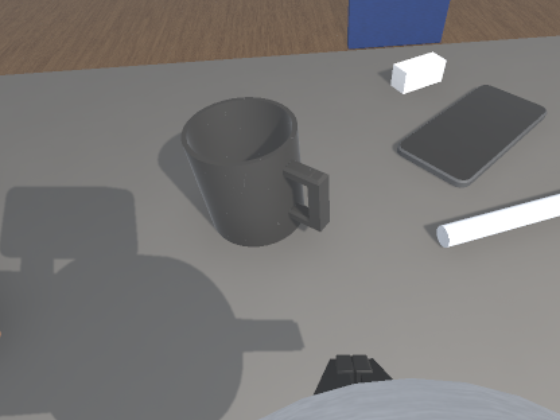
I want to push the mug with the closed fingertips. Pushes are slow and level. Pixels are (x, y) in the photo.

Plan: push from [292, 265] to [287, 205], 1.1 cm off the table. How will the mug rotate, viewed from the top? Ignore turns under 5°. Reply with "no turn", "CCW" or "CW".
CCW
